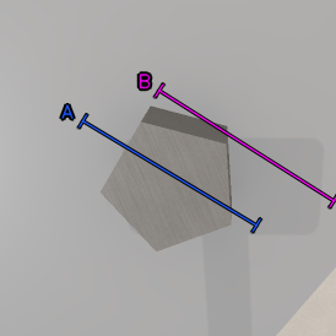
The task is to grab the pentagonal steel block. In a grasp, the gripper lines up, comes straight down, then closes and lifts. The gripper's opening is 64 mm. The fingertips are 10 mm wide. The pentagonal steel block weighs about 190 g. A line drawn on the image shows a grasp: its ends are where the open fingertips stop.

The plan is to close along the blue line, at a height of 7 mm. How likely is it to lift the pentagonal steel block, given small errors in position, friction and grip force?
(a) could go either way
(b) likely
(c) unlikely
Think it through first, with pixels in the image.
Open fingertips: (82, 121) and (256, 225)
Way in: clear.
The fingers overlap it by 15 mm from their tips.
Width at the pads: 38 mm
Once gripped, the pads press on it head-on.
Weight: about 190 g
Center of mass: (174, 177), 2 mm horizontally from the middle of where it's gripped
The pads can hold that.
Answer: b
